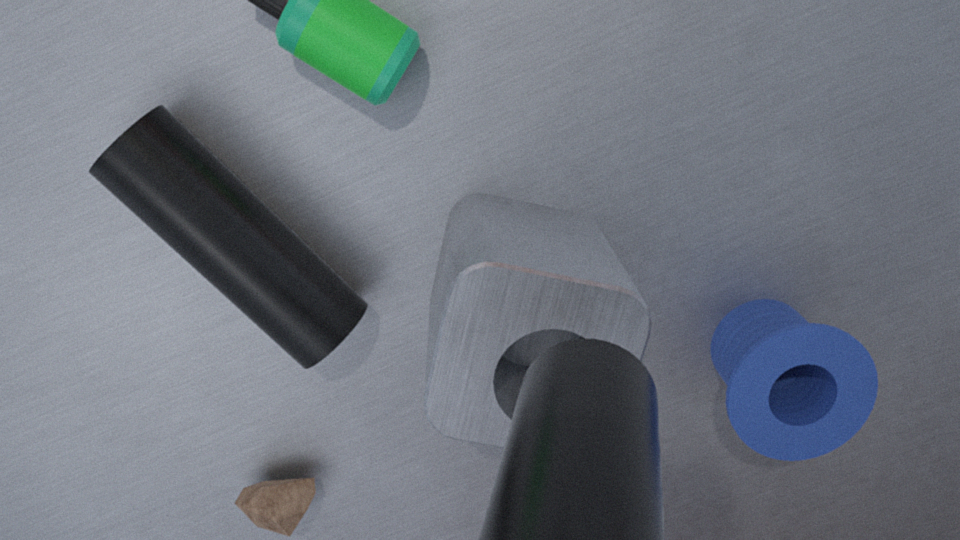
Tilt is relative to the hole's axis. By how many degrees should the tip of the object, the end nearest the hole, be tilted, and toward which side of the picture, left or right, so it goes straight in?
12° to the left
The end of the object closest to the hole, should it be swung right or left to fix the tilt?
It should be swung left.
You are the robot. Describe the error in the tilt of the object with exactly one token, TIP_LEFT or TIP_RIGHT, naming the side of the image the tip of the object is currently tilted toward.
TIP_RIGHT
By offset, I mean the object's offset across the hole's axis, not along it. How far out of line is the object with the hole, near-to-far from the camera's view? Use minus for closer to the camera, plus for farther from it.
-9 mm
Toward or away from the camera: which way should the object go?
Away from the camera
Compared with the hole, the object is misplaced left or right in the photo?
Right
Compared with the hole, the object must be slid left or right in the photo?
Left
